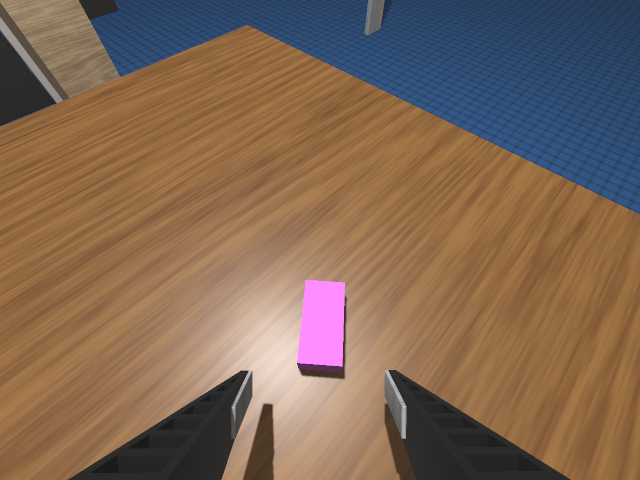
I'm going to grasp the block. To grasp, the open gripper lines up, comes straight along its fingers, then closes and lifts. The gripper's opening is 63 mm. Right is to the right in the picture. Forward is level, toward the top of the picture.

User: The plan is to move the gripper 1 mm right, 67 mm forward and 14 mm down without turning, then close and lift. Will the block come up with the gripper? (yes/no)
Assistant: no

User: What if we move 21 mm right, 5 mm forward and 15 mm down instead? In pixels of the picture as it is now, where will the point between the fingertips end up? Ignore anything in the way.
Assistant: (358, 376)

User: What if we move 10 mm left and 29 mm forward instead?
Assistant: (300, 323)
